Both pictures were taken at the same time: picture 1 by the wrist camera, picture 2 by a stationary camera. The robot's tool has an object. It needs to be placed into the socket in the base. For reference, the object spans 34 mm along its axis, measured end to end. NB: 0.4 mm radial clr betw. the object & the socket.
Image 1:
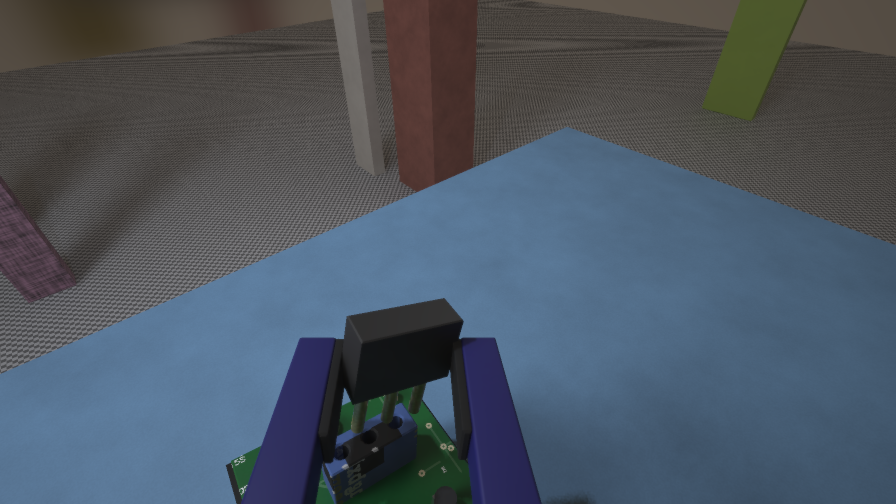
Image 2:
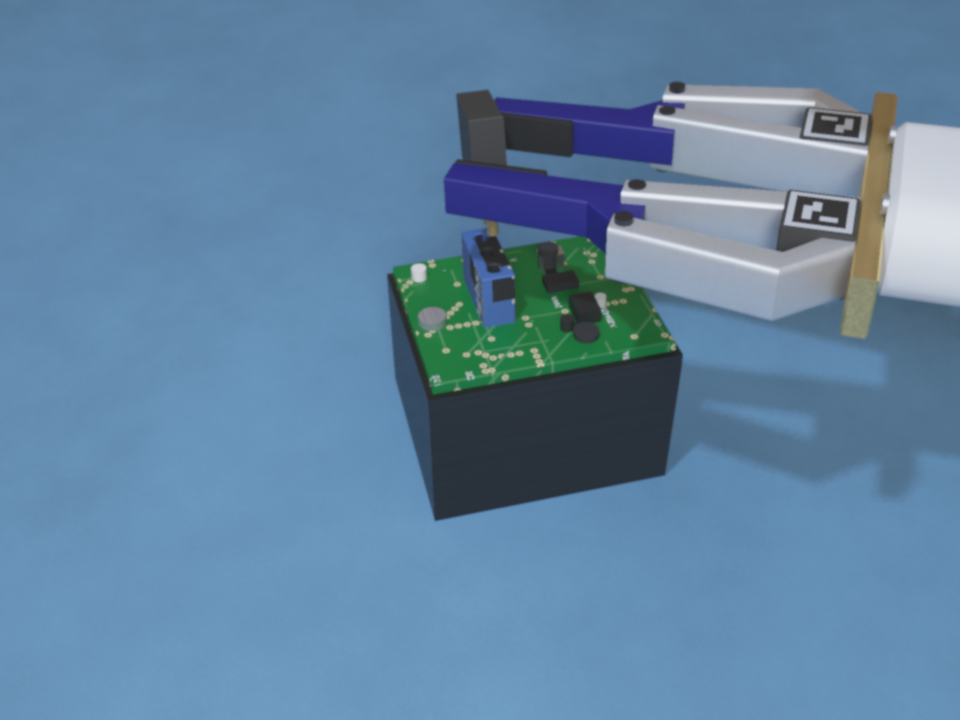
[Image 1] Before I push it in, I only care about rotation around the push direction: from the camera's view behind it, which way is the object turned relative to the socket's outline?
Clockwise

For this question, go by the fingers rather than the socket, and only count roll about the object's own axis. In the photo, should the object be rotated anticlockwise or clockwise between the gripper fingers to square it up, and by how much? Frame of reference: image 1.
It should be rotated 27° clockwise between the fingers.

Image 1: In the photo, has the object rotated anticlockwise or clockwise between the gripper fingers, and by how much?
It has rotated 27° anticlockwise between the fingers.

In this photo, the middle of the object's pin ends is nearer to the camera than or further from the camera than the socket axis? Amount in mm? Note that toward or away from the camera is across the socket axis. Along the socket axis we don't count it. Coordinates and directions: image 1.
0 mm

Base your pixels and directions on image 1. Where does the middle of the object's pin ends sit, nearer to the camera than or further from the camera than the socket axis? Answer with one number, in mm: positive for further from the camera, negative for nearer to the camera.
0

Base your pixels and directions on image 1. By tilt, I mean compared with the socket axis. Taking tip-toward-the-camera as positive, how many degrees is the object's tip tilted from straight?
5 degrees

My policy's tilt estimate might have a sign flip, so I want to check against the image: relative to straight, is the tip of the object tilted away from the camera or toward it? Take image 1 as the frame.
The tip is tilted toward the camera.

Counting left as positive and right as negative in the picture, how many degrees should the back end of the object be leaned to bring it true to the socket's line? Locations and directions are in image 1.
9°

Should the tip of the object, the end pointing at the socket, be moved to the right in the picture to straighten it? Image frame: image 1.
Yes

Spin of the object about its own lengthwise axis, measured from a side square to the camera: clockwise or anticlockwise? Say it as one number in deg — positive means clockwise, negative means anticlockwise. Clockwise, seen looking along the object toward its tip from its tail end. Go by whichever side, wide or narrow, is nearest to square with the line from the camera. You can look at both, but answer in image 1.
-34

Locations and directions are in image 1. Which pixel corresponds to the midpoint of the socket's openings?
(369, 435)

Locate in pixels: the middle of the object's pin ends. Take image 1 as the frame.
(386, 418)

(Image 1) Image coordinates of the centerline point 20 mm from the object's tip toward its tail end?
(398, 362)

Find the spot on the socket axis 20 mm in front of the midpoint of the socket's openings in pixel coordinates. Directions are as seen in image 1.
(366, 388)

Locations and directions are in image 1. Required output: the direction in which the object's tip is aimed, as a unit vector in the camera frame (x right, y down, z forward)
[-0.20, 0.86, 0.47]

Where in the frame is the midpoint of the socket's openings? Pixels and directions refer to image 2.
(487, 252)

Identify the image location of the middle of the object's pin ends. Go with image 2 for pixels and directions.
(488, 222)

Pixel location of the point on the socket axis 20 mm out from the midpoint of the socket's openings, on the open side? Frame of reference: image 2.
(485, 189)

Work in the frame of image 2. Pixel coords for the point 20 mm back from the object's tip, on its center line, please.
(483, 153)

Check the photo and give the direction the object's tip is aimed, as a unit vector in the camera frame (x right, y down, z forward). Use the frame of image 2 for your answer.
[0.08, 0.87, 0.49]

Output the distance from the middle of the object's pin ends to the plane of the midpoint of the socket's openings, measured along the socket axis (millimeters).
7 mm

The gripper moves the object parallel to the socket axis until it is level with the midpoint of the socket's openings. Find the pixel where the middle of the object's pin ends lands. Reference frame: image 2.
(489, 243)

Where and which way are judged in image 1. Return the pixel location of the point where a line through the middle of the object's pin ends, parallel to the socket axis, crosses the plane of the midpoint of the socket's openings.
(386, 432)
